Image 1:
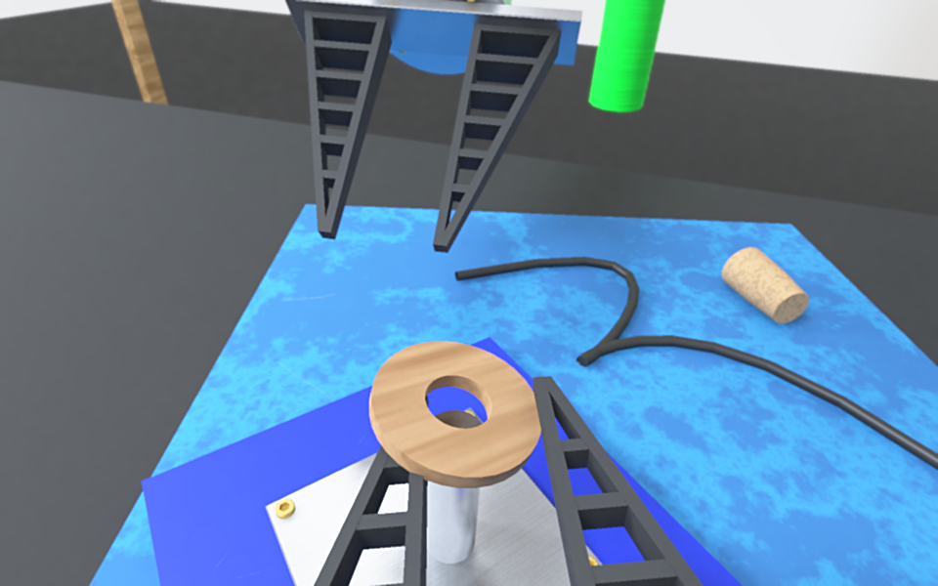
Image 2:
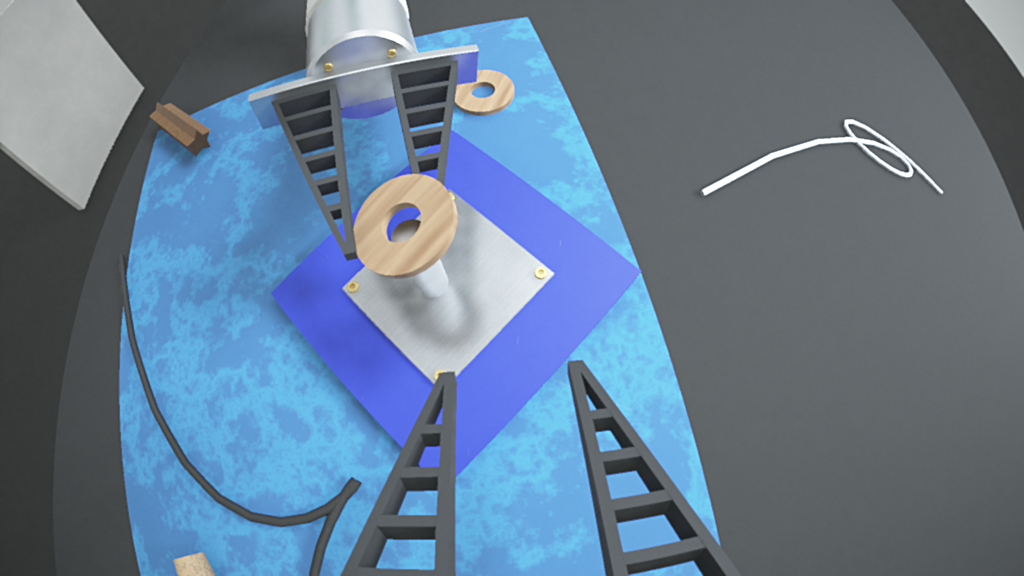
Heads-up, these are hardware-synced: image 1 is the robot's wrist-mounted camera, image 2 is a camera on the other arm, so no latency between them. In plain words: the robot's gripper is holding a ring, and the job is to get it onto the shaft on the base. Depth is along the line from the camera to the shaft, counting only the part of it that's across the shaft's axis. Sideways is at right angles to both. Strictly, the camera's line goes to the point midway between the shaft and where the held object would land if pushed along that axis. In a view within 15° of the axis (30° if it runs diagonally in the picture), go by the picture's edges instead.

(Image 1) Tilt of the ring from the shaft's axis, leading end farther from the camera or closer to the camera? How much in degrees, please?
0.5° closer
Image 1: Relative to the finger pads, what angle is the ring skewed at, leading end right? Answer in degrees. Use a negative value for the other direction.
-18.1
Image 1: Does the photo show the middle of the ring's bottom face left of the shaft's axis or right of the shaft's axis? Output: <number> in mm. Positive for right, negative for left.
-0.2
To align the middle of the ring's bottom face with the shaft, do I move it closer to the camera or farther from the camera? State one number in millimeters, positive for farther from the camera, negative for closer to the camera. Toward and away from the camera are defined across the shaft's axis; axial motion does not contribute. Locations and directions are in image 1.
-0.2
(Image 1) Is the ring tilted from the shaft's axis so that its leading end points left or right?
Left
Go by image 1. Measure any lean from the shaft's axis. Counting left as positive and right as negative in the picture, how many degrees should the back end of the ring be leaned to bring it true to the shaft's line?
11.3°
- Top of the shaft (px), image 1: (454, 433)
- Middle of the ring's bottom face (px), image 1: (454, 412)
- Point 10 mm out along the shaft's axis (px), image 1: (455, 409)
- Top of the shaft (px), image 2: (409, 236)
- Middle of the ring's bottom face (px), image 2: (405, 227)
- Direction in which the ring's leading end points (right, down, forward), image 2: [0.22, 0.29, 0.93]
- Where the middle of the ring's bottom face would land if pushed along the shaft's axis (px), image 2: (410, 236)
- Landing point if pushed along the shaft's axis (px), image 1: (454, 432)
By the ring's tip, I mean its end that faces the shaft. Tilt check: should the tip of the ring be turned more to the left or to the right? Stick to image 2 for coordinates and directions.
left
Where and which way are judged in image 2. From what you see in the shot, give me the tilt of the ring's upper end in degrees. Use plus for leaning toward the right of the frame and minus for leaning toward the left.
-11.1°
